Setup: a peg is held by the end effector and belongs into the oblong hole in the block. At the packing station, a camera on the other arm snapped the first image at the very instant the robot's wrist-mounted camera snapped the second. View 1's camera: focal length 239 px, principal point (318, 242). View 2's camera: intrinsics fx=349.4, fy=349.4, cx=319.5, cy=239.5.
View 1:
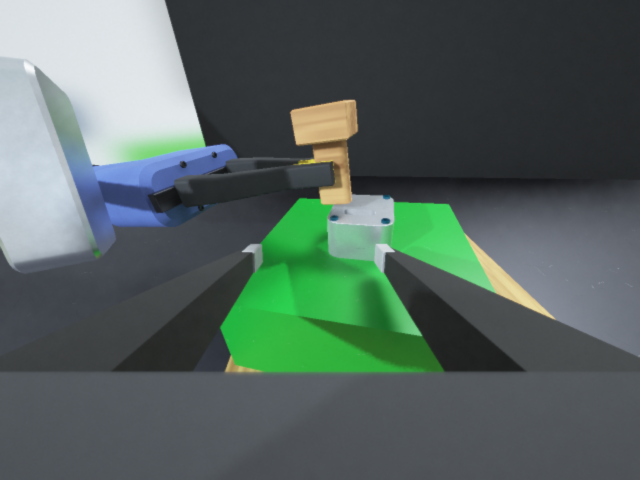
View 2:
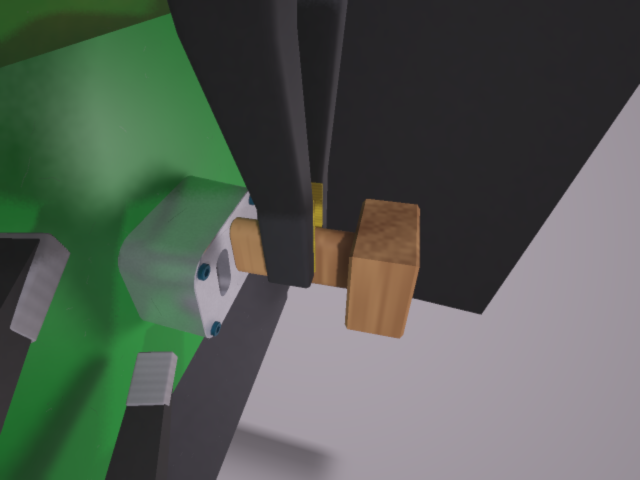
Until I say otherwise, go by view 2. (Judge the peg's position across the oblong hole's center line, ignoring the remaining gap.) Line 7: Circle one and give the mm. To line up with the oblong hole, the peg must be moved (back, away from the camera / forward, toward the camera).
Back, away from the camera, 11.8 mm

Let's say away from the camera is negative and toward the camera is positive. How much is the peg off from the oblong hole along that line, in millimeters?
+11.8 mm

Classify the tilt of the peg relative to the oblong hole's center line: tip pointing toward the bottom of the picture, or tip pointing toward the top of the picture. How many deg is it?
down, 4°

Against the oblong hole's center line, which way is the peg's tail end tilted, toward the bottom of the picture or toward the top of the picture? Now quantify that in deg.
up, 4°

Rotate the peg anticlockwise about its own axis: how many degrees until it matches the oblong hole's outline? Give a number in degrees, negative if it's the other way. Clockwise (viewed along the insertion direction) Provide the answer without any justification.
4

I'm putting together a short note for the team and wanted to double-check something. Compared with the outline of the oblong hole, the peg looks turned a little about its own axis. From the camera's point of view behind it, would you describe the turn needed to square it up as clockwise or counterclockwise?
Counterclockwise

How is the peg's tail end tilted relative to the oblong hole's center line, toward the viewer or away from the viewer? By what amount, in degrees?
toward, 4°

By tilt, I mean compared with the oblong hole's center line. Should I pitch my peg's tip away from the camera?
No.

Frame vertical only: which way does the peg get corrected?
Toward the bottom

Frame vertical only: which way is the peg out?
Toward the top
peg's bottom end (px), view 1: (336, 202)
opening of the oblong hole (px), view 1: (359, 212)
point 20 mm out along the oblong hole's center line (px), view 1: (360, 184)
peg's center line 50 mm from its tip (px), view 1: (326, 124)
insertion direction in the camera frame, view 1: [0.05, 0.86, 0.51]
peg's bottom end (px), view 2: (237, 244)
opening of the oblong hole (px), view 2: (224, 273)
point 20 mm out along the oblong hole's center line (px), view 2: (273, 285)
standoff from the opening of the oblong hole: 6.2 mm
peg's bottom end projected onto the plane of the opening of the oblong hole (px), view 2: (220, 240)
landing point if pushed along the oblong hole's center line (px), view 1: (336, 210)
